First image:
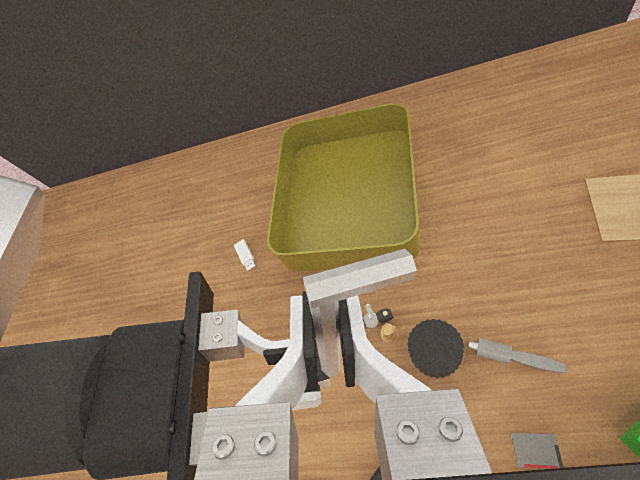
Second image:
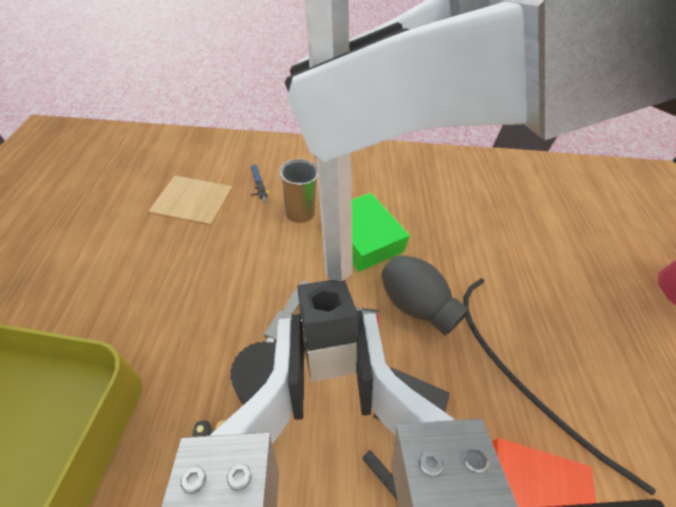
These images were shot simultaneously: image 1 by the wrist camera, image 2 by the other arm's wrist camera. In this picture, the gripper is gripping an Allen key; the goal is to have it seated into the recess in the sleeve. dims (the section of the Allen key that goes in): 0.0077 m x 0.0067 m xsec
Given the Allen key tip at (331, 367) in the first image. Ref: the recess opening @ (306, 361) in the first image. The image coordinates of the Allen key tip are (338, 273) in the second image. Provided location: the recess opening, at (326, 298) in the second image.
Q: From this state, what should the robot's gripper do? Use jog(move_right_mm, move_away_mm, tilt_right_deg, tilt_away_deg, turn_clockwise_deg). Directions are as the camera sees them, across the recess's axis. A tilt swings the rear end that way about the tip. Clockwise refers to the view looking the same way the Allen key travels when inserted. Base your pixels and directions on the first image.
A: jog(-8.9, 4.4, 0, -1, 0)

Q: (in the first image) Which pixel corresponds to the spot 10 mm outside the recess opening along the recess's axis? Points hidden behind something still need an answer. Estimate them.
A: (304, 353)

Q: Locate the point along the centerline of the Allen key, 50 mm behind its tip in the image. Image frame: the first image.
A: (325, 312)

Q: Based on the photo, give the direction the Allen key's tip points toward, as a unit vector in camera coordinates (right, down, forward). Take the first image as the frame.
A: [0.07, 0.57, 0.82]

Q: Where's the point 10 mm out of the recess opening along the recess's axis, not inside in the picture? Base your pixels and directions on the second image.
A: (324, 267)

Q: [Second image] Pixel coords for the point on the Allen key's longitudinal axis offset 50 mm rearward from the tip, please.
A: (329, 64)

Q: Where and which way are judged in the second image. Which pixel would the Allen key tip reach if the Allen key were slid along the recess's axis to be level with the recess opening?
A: (338, 273)

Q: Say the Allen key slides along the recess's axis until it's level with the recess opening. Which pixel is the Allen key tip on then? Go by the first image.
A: (331, 367)

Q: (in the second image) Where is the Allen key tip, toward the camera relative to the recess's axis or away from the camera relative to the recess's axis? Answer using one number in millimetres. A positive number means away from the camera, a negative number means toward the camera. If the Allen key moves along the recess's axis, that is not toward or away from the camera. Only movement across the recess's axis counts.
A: 9.3

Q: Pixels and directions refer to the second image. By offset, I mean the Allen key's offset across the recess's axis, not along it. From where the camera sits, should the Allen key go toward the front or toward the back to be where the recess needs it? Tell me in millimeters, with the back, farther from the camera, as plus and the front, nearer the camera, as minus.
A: -9.3 mm
